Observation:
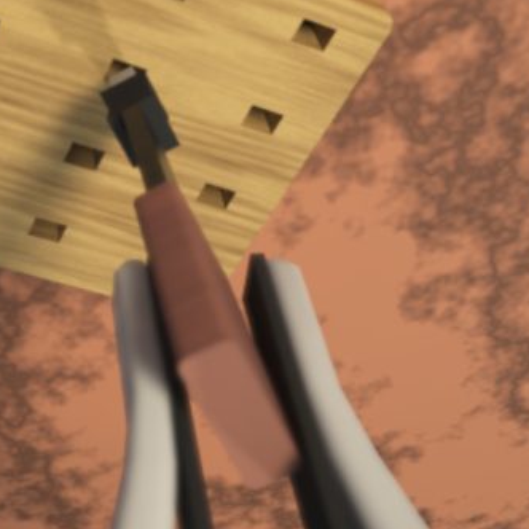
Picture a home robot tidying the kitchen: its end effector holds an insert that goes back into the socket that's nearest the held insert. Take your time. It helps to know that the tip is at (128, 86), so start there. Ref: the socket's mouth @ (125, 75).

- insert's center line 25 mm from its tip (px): (149, 148)
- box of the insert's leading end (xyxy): [108, 65, 147, 107]
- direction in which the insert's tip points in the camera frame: [-0.07, -0.42, 0.91]
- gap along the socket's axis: 3.5 mm
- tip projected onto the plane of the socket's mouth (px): (125, 75)

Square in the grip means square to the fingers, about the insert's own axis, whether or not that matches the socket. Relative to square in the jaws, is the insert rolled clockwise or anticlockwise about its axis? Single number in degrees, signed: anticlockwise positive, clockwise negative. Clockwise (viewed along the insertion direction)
29

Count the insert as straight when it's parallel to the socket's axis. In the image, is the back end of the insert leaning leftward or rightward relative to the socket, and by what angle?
Rightward, 3°

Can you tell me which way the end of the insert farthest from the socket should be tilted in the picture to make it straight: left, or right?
Left

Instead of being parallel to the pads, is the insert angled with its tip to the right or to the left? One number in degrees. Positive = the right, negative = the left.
0

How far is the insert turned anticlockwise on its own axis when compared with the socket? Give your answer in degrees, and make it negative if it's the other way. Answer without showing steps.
-41

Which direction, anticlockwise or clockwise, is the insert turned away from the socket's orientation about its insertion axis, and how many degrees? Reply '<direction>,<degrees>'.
clockwise,41

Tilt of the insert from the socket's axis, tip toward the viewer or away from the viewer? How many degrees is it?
12 degrees away

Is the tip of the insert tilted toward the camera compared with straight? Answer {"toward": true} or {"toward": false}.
{"toward": false}
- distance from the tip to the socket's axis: 0.1 mm
